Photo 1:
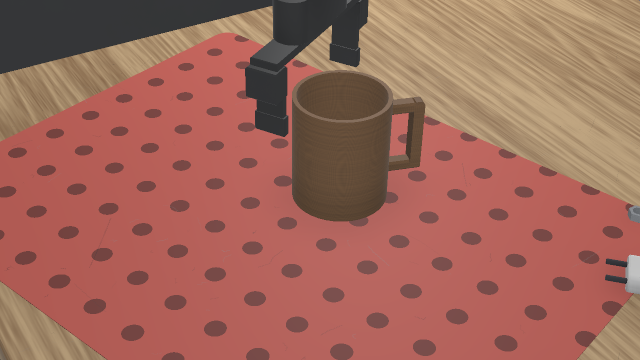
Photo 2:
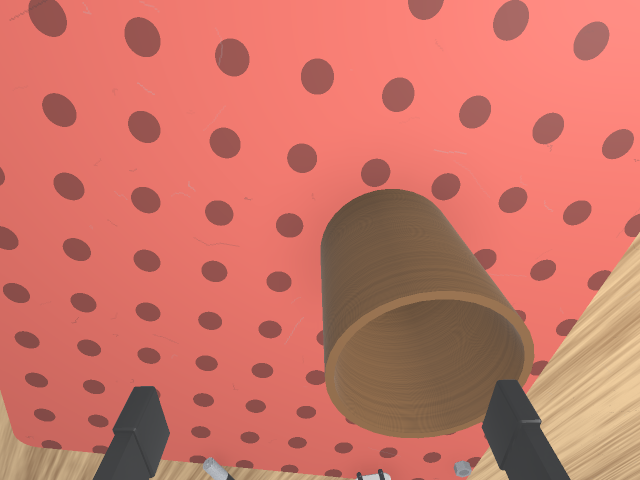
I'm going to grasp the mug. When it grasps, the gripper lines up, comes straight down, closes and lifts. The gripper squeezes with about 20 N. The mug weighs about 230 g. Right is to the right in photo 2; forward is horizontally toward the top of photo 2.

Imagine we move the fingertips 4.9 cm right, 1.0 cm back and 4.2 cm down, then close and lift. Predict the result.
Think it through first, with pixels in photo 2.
Open fingertips: (314, 338) and (552, 334)
Their height above the table: 7.0 cm
Way in: clear.
The fingers overlap it by 2.3 cm from their tips.
Width at the pads: 7.7 cm
Once gripped, the pads press on it head-on.
Weight: about 230 g
Center of mass: (406, 297), 0.5 cm horizontally from the middle of where it's gripped
The pads can hold that.
Answer: It's held firmly, and lifts cleanly.
